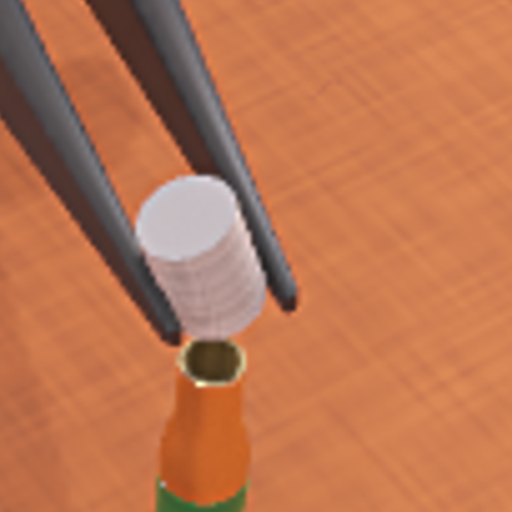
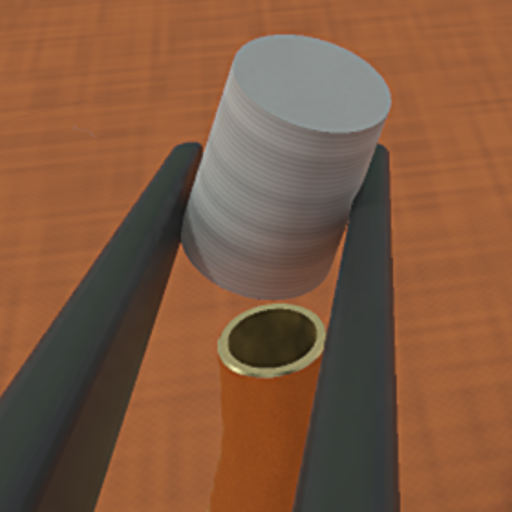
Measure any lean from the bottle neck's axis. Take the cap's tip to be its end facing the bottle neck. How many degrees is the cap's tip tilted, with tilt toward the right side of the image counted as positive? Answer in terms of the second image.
-18°
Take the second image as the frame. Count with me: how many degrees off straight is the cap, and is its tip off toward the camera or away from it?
6 degrees, away from the camera.
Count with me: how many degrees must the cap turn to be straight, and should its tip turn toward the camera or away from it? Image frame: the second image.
6 degrees, toward the camera.
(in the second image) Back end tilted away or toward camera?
toward
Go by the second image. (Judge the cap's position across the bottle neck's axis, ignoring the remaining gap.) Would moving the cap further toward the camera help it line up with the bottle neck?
No
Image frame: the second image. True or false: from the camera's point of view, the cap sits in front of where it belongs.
True
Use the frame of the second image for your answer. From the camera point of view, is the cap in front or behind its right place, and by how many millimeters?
In front, 1.2 mm
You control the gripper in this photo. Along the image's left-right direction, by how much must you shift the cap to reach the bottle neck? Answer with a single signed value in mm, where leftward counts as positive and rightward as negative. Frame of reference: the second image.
-1.2 mm
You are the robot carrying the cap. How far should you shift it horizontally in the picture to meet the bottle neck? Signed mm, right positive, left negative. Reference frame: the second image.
+1.2 mm
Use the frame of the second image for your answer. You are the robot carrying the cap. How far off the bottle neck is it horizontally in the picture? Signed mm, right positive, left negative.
-1.2 mm
